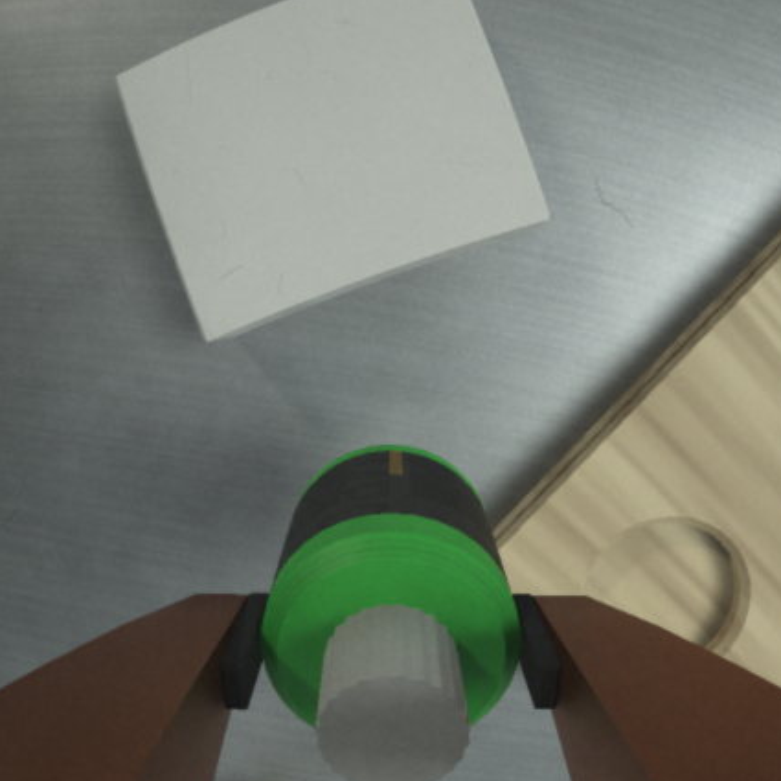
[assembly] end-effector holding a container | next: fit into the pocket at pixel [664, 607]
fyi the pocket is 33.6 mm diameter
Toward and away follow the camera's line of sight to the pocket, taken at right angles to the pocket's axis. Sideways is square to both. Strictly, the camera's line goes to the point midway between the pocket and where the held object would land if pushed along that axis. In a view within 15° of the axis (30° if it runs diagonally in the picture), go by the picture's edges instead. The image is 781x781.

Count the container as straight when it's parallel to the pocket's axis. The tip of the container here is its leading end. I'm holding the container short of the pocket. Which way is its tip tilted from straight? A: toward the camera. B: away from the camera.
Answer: A
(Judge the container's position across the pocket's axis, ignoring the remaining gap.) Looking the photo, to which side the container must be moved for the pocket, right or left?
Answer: Right
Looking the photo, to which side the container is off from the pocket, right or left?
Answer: Left
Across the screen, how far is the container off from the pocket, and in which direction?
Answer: 37.0 mm to the left
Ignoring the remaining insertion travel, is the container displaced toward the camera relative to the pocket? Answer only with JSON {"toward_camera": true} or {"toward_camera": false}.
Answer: {"toward_camera": true}
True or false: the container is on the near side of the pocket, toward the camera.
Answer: True
